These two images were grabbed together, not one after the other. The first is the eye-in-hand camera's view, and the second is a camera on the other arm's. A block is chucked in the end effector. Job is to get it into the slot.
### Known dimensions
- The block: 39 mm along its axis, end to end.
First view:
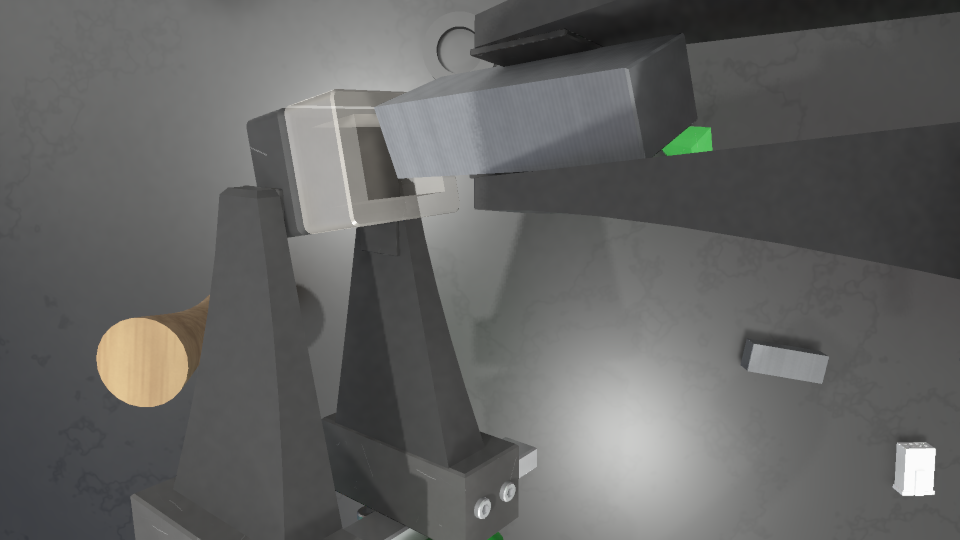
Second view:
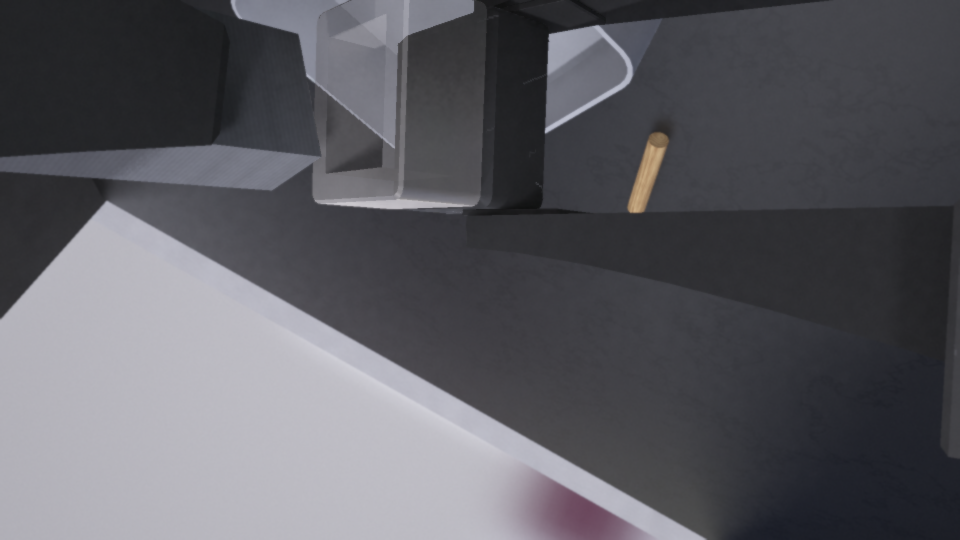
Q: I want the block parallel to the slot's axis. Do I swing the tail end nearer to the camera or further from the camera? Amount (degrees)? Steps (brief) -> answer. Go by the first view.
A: Tip at [418, 126]
30 mm back along its center line: [596, 104]
If it were straight, that would be at [597, 77]
The difference has a component of 4.6 px nearer to the camera
At about 4.17 px/mm, that's 4.6 / 4.17 = 1.1 mm
Its tail end leans asin(1.1 / 30) = 2° that way, so its tip points further from the camera
Answer: Further, 2 degrees
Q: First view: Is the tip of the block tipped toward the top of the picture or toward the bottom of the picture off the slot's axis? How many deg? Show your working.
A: Tip at [418, 126]
30 mm back along its center line: [596, 104]
If it were straight, that would be at [597, 77]
The difference has a component of 25.8 px toward the bottom of the picture
At about 8.63 px/mm, that's 25.8 / 8.63 = 3.0 mm
Its tail end leans asin(3.0 / 30) = 6° that way, so its tip points toward the top of the picture
Answer: Up, 6 degrees
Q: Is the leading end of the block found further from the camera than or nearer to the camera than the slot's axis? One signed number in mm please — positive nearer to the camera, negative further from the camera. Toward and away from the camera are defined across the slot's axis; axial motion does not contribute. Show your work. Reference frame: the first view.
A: The first view: tip at [418, 126], slot at [402, 155]
The second view: tip at [286, 114], slot at [354, 98]
Let g be the gap along the axis, d the offset away from the first view's camera, and s the offset downward in the first view
s ≈ -3.5 mm
In the first view it looks 3.4 mm out along the axis: 0.71 g + 0.71 d + 0.02 s = 3.4
In the second view it looks 3.2 mm across the axis (down is positive): -0.93 d - 0.37 s = 3.2
Solving: g = 6.9 mm, d = -2.0 mm
Answer: 2.0
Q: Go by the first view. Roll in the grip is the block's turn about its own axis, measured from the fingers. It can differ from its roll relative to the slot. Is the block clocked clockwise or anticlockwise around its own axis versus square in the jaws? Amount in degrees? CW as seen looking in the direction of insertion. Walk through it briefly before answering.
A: Across its tip, its midline runs from [407, 91] to [429, 160]
Square in the fingers, that would run from [419, 90] to [418, 162]
So it's rolled about 26° anticlockwise
Answer: Anticlockwise, 26 degrees
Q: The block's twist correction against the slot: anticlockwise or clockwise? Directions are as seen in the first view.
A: The twist correction is clockwise.
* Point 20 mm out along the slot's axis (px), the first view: [502, 131]
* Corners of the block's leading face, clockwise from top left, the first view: [372, 107], [439, 77], [459, 143], [396, 178]
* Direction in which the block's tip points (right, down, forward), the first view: [-0.76, -0.05, 0.65]
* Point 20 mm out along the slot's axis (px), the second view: [178, 64]
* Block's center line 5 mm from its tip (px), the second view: [246, 108]
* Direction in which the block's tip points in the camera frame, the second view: [0.68, -0.02, 0.74]
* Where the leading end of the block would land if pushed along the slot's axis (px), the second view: [339, 123]
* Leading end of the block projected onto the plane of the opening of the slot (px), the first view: [387, 135]
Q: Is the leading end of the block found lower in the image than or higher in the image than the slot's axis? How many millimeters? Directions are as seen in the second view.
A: Lower, 3.2 mm
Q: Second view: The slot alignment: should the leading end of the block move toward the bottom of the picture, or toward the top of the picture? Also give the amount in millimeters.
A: Up, 3.2 mm
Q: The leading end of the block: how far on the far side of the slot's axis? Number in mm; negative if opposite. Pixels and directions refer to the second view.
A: 2.6
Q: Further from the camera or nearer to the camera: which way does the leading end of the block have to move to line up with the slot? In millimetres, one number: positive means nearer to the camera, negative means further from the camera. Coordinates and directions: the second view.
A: 2.6
